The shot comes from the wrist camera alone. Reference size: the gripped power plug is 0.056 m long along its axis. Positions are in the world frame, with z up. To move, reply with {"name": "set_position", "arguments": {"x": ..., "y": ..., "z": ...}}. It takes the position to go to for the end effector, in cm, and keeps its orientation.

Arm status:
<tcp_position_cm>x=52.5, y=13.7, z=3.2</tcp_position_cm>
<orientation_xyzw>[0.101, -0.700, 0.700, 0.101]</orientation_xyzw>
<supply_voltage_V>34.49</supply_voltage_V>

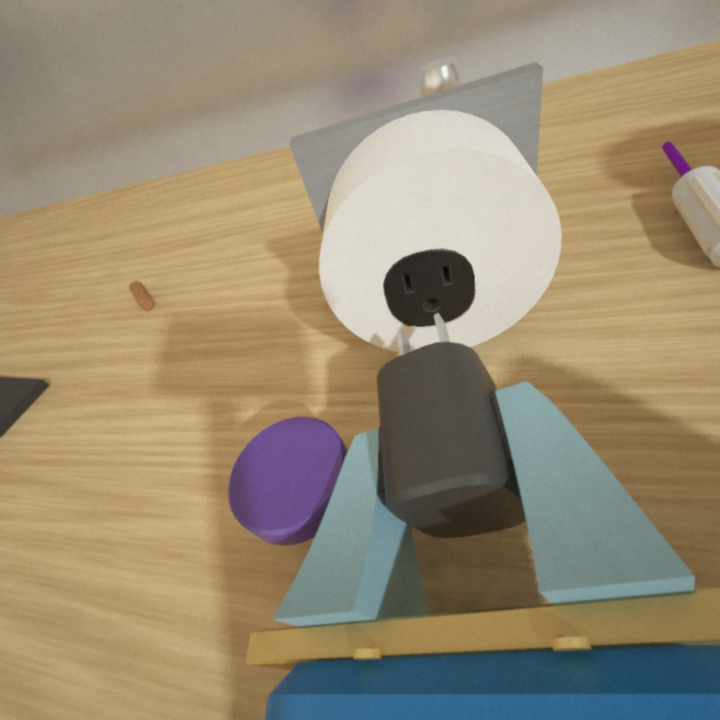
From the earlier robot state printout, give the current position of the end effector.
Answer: x=52.5, y=13.7, z=3.2
